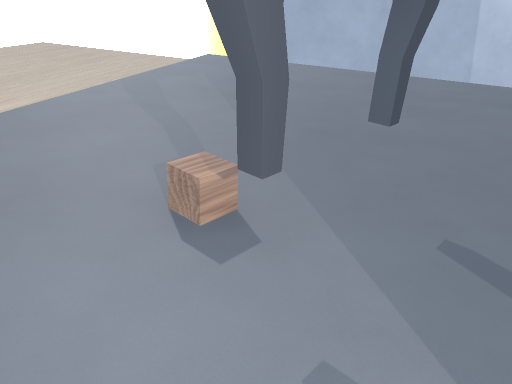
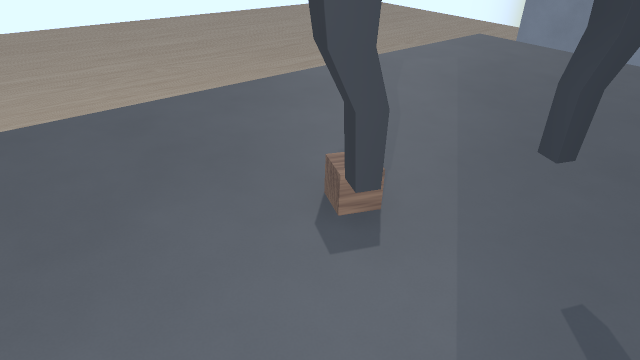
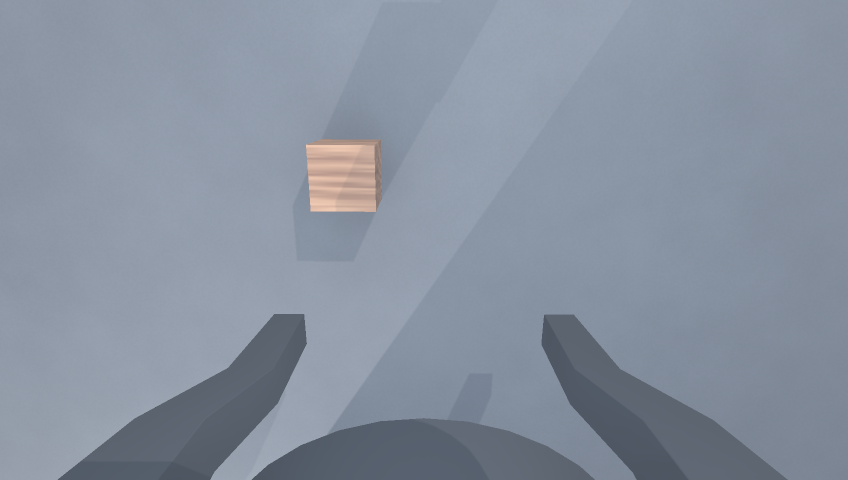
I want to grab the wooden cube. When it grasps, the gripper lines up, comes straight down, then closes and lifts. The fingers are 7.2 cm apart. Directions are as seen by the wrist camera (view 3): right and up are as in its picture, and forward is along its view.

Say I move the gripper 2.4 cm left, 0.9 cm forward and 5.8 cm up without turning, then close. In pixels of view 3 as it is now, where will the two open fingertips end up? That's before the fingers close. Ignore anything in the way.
(240, 143) and (462, 144)

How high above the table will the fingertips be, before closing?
1.0 cm

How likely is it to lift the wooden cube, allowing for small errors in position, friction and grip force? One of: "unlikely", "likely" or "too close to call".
likely

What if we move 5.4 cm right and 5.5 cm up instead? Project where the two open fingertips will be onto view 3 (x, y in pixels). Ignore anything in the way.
(484, 146) and (721, 147)

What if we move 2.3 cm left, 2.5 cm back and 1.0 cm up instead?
(182, 310) and (475, 311)
